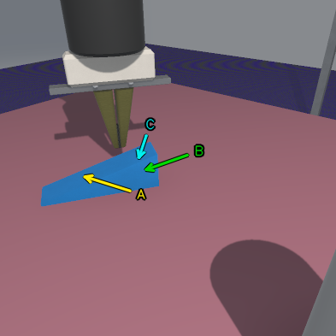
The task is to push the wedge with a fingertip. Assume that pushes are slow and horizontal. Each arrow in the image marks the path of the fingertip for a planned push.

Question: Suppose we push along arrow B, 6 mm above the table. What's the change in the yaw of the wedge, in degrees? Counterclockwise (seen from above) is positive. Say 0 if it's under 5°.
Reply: 0
